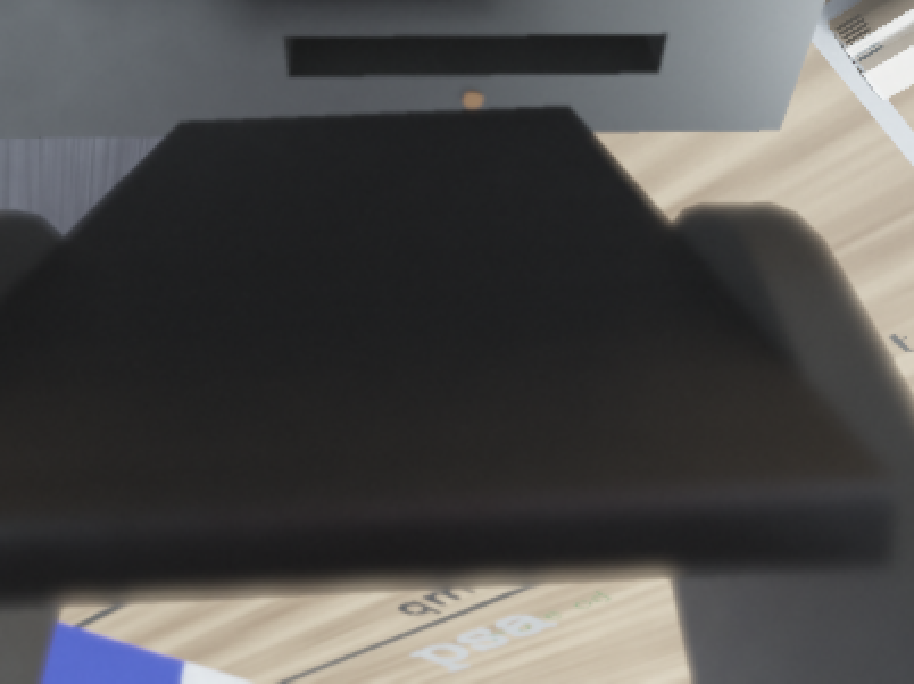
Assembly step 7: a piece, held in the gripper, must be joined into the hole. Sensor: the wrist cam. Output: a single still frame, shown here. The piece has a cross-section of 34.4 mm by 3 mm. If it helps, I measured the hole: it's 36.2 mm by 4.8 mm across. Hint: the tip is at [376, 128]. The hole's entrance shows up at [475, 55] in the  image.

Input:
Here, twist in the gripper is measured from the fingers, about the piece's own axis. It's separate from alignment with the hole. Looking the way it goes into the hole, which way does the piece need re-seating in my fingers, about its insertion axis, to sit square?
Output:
Clockwise
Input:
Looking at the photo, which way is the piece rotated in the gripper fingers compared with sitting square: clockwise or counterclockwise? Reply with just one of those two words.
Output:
counterclockwise
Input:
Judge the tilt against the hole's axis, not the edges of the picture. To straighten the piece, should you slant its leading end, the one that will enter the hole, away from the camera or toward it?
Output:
toward
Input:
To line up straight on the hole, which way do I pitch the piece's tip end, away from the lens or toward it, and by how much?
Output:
Toward the lens, 27°
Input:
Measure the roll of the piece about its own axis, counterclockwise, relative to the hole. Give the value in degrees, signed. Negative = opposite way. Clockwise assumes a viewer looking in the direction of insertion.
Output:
+2
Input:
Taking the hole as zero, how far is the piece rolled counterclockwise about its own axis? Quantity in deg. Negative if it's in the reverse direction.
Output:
+2
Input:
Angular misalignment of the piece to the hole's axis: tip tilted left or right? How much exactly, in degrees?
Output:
Left, 1°
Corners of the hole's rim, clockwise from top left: [283, 36], [668, 33], [659, 74], [288, 77]
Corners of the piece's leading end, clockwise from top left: [181, 120], [568, 104], [568, 137], [184, 153]
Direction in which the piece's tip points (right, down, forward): [-0.02, -0.24, 0.97]
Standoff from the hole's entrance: 9.0 mm
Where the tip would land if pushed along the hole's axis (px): [378, 67]
